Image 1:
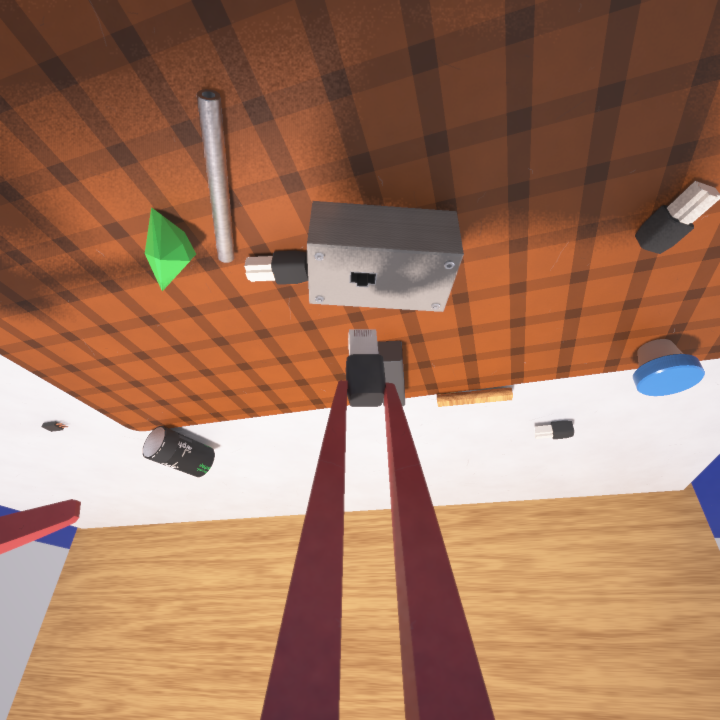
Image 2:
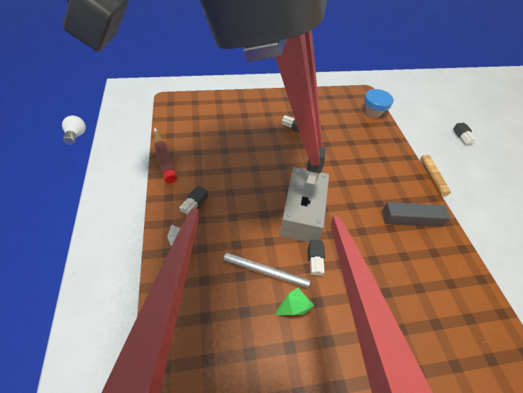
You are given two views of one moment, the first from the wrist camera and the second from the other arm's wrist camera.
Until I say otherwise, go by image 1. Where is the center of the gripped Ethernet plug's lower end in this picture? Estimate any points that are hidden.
(361, 333)
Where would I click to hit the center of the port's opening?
(363, 278)
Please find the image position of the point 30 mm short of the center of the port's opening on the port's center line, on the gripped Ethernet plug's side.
(362, 327)
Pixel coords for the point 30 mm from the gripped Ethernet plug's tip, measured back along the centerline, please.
(366, 394)
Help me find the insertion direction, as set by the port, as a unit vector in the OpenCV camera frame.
[0.02, -0.83, 0.56]
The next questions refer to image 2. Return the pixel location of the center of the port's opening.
(304, 201)
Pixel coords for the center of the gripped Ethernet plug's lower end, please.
(311, 179)
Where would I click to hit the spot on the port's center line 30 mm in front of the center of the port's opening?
(310, 181)
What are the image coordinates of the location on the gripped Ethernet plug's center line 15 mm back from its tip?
(314, 167)
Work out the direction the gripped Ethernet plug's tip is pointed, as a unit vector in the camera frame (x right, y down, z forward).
[-0.08, 0.66, 0.74]
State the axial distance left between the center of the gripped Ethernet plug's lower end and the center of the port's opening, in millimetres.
33.5 mm
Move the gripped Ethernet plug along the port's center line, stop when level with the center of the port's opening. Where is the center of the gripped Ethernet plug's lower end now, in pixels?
(304, 201)
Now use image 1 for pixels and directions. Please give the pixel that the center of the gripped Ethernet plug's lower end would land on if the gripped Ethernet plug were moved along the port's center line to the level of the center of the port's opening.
(363, 277)
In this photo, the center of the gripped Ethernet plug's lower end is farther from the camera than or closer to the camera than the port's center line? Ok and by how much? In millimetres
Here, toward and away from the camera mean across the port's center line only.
closer, 0.1 mm
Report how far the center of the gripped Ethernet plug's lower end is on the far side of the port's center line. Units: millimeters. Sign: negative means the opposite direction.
-0.1
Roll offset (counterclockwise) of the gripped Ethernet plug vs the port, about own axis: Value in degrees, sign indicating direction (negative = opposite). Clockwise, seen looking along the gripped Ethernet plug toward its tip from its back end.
0
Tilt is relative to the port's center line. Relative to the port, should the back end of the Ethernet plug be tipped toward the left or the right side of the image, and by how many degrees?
Toward the left side, 4 degrees
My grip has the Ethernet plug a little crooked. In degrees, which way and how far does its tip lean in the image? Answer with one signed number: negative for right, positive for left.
4°
